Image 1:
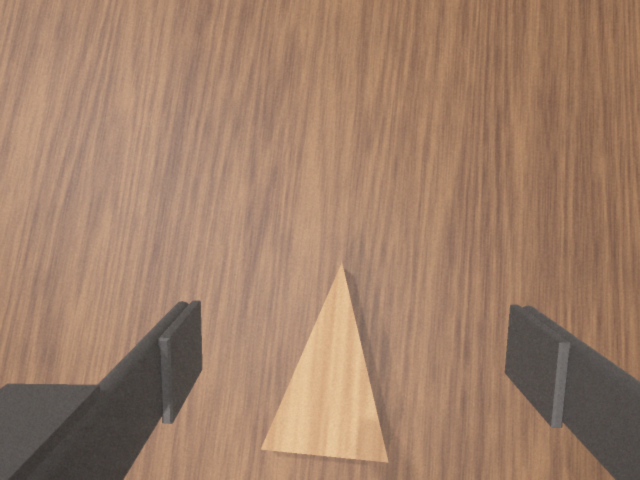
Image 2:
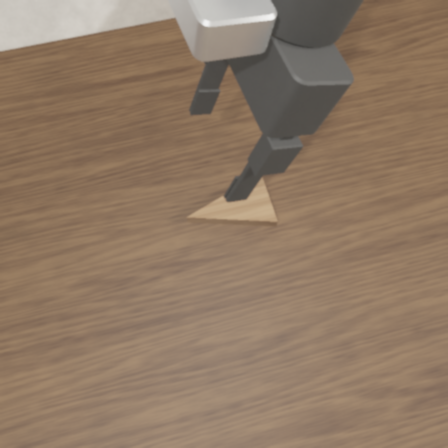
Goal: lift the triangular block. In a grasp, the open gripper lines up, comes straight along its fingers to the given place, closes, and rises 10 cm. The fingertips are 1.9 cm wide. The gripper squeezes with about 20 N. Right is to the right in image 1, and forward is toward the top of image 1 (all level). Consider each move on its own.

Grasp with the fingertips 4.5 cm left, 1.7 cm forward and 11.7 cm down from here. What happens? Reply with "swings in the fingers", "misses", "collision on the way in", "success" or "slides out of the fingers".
collision on the way in

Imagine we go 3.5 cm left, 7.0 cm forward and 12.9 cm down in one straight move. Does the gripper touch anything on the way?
Yes

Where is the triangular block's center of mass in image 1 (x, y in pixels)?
[330, 386]

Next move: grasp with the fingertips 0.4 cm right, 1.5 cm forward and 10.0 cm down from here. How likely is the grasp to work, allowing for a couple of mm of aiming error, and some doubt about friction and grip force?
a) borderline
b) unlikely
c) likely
b

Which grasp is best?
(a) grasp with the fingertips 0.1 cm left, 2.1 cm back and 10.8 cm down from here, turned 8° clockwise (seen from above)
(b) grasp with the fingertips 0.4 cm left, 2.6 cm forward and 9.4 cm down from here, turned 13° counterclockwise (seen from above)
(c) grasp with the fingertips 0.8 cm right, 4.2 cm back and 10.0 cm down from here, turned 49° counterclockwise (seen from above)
(a)

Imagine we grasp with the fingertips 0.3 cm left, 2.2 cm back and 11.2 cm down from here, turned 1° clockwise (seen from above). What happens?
It's held firmly, and lifts cleanly.

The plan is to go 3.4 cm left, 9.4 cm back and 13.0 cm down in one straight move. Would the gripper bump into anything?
Yes.

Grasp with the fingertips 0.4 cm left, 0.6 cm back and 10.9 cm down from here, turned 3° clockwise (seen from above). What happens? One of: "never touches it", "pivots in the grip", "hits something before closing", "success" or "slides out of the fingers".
success

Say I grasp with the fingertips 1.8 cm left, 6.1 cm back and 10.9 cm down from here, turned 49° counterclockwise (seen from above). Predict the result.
A finger hits the triangular block on the way in.
